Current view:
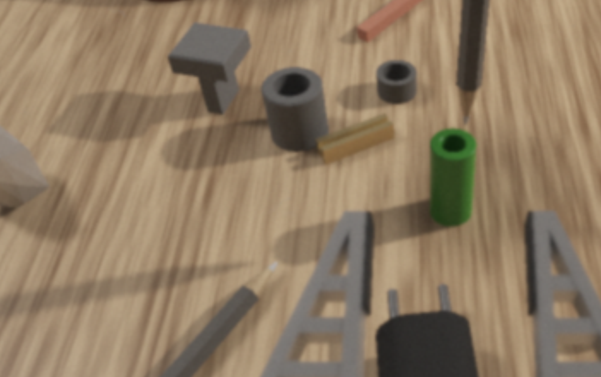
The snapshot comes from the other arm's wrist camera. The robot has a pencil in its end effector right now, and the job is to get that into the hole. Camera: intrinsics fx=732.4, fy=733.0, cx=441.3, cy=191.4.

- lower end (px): (465, 124)
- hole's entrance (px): (453, 143)
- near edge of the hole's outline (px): (452, 152)
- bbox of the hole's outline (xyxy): [440, 134, 465, 152]
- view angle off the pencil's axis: 56.8°
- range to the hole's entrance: 29.0 cm
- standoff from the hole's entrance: 1.2 cm
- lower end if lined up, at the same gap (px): (453, 121)
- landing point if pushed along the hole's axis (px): (464, 146)
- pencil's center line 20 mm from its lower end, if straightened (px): (467, 82)
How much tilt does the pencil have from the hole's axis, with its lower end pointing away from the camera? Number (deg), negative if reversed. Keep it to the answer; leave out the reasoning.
-8.7
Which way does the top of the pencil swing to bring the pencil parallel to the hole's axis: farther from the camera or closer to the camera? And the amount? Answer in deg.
8.7° closer
